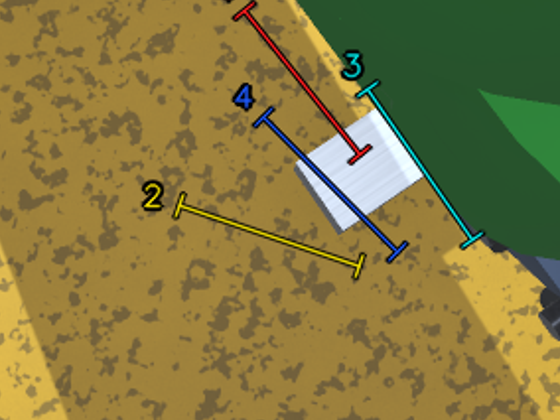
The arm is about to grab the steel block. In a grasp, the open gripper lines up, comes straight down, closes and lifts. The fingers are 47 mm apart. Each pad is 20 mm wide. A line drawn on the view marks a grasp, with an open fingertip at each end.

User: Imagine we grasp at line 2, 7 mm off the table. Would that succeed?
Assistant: No
